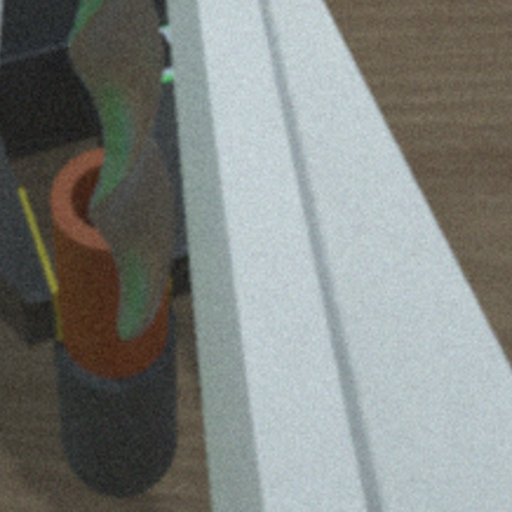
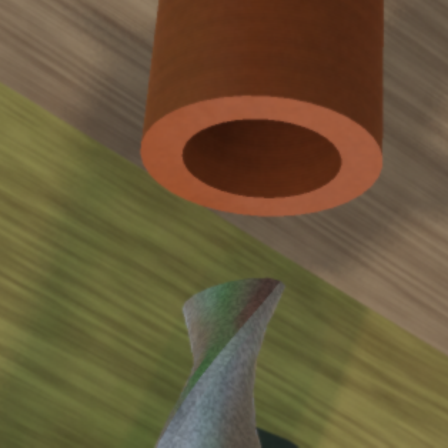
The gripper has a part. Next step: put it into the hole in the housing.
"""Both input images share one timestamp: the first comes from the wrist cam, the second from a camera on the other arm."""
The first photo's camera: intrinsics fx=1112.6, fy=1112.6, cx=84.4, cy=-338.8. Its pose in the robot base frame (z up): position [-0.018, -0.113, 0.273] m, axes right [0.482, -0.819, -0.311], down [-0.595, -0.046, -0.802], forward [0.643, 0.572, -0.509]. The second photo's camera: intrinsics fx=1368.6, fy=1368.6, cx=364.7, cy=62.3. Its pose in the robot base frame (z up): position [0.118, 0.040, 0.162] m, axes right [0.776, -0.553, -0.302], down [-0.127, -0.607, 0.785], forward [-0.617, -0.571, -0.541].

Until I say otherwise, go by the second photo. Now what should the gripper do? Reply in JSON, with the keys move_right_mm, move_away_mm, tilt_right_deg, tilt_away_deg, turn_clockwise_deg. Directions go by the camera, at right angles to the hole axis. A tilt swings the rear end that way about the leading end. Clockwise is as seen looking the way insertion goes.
{"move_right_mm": 1.6, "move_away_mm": -19.7, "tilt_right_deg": 2, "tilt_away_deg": 1, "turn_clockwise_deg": 0}
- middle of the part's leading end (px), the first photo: (140, 302)
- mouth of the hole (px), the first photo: (108, 196)
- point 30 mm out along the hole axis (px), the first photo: (102, 57)
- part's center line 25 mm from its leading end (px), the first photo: (128, 181)
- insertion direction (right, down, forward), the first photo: [0.04, 0.89, 0.44]
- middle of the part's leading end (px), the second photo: (233, 298)
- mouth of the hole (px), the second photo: (262, 160)
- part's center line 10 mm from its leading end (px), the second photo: (219, 409)
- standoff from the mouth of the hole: 2.7 mm
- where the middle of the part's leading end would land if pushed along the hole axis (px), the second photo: (235, 270)
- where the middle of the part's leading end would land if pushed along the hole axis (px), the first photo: (141, 314)
